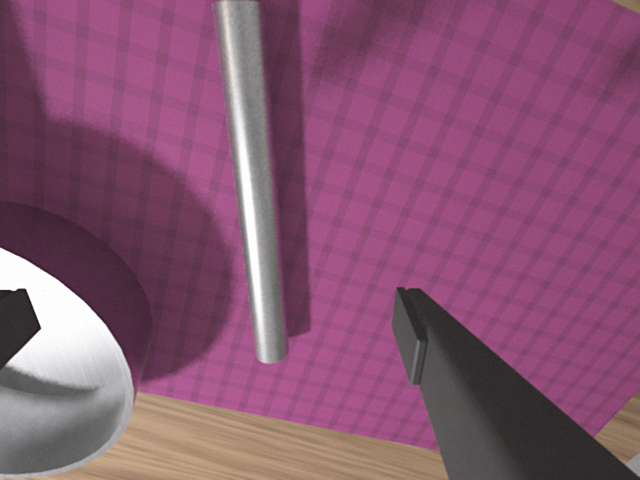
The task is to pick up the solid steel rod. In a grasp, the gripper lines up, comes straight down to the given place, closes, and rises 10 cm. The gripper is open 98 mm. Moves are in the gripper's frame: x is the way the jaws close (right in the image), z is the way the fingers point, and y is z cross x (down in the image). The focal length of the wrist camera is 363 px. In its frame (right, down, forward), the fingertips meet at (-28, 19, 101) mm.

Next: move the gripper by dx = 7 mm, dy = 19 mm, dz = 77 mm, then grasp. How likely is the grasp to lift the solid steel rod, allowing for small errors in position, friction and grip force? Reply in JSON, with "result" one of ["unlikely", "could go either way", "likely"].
{"result": "likely"}
